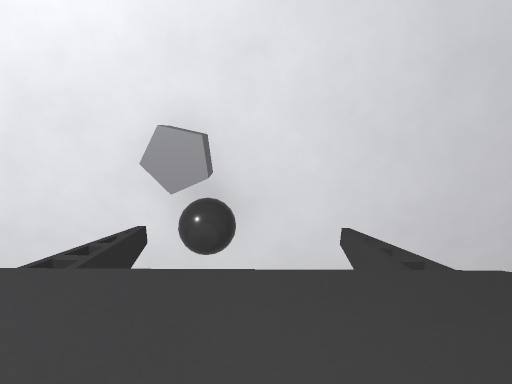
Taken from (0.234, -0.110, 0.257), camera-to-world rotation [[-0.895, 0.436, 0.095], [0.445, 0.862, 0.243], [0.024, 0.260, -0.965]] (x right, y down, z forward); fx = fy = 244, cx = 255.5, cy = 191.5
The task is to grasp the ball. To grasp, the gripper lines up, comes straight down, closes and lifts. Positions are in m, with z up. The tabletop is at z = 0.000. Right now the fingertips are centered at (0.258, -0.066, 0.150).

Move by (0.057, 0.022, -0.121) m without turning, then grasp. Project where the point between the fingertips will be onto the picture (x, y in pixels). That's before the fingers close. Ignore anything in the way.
(206, 224)

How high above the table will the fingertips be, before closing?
0.029 m

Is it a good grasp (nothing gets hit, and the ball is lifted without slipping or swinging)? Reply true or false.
true
